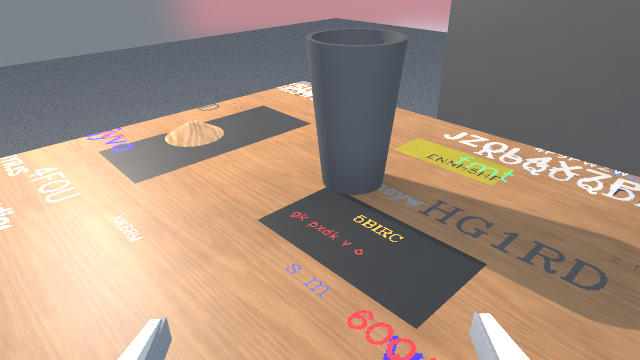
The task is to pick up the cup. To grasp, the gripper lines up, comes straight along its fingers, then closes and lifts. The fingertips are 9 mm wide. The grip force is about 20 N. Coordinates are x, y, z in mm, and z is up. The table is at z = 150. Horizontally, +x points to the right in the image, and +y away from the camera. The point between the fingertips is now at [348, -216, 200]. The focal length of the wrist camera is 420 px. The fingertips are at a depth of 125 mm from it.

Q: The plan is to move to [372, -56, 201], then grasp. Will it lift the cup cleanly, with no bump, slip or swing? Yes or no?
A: No
